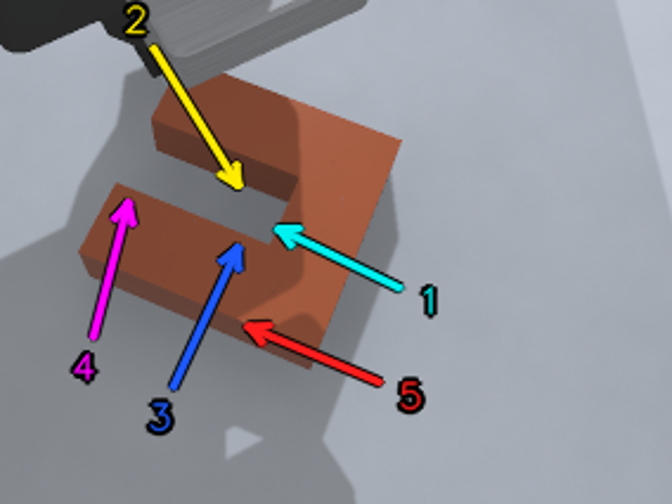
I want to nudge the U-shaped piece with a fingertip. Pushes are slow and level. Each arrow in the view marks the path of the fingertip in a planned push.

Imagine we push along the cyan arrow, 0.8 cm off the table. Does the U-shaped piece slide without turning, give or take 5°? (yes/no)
yes

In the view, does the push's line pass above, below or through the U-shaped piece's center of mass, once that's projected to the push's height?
Through it

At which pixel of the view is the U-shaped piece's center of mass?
[255, 212]

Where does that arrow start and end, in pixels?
From [399, 287] to [278, 228]
